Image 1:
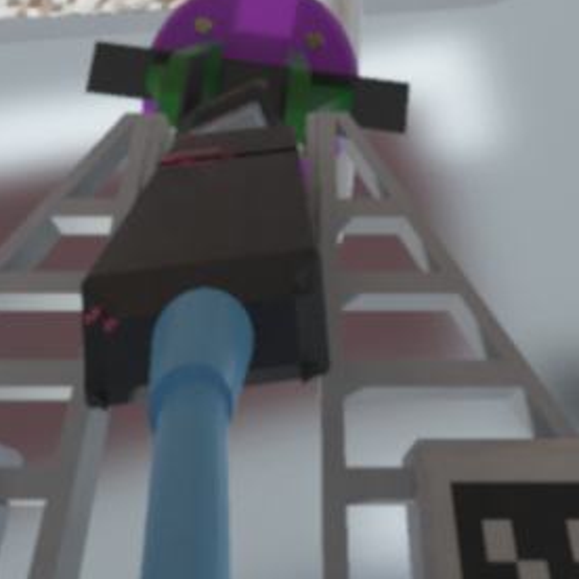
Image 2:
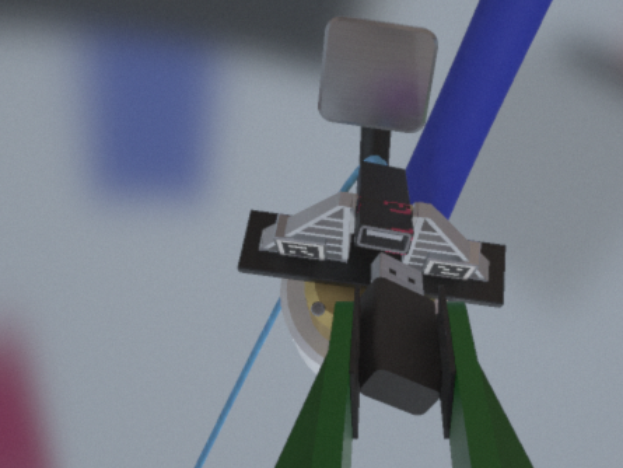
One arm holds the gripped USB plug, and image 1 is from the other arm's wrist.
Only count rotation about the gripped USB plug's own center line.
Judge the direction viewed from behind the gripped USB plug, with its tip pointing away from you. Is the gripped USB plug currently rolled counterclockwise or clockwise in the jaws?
Clockwise
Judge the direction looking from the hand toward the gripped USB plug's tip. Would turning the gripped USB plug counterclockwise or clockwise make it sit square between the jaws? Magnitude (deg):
Counterclockwise, 31 degrees
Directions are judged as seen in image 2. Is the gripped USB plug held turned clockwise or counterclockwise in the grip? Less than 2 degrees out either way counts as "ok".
Clockwise
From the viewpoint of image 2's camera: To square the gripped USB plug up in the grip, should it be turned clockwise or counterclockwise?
Counterclockwise
